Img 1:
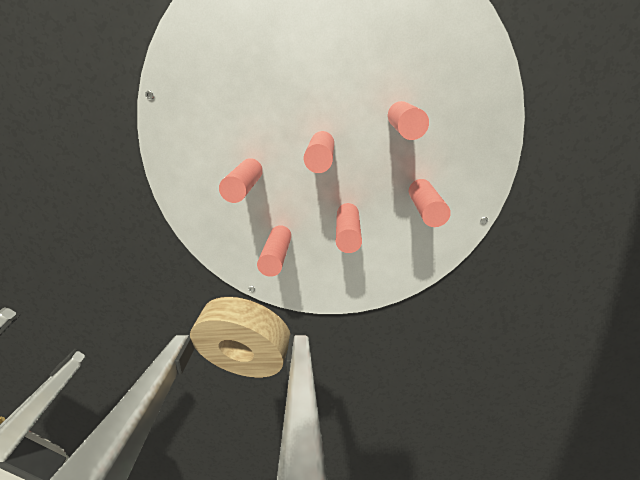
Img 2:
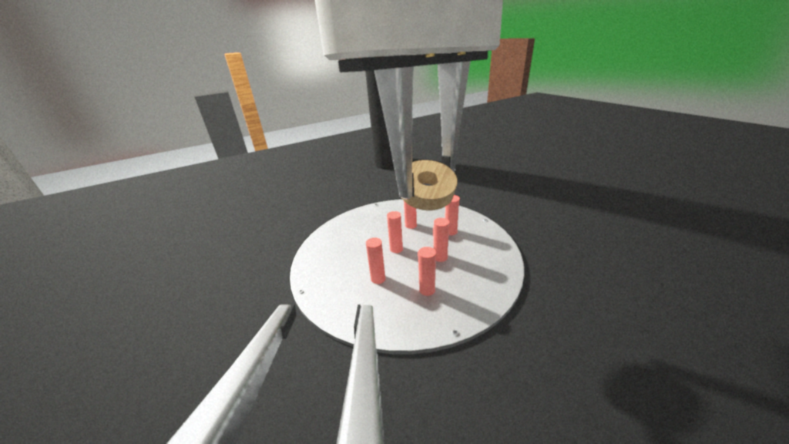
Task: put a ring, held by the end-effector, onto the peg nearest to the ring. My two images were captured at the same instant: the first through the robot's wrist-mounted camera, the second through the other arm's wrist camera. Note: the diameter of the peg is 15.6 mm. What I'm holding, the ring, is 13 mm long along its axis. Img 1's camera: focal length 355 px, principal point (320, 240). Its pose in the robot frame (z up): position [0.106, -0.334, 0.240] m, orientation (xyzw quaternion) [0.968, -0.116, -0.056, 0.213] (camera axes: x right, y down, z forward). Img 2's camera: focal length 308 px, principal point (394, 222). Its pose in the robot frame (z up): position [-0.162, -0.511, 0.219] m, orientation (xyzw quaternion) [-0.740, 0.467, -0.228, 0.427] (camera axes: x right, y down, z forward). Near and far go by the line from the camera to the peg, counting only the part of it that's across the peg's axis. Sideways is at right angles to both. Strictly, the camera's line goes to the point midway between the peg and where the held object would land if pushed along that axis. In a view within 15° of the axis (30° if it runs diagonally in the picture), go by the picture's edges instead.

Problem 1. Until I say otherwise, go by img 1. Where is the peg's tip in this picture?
(269, 265)

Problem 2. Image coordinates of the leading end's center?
(246, 327)

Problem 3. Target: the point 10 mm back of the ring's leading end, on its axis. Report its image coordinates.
(238, 345)

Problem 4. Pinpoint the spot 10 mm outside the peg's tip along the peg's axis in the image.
(266, 274)

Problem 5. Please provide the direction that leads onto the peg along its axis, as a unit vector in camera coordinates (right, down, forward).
[0.06, -0.43, 0.90]

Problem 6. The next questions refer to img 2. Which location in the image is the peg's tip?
(426, 251)

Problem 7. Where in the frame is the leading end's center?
(426, 190)

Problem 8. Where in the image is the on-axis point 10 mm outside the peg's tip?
(426, 242)

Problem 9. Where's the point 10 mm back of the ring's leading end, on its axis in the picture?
(427, 181)

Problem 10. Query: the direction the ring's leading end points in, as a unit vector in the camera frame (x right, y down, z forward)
[-0.03, 0.65, 0.76]

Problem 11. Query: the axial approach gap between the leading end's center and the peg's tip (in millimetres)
59.4 mm

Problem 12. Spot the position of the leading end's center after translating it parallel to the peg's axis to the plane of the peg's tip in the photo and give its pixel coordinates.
(426, 251)

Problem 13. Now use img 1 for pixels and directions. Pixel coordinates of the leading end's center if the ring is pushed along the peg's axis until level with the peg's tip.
(270, 265)

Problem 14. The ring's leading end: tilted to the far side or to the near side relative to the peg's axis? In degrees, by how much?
near side, 18 degrees

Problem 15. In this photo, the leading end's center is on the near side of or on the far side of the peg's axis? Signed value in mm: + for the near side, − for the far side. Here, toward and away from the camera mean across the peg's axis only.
0.7

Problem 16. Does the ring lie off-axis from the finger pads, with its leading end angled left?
no
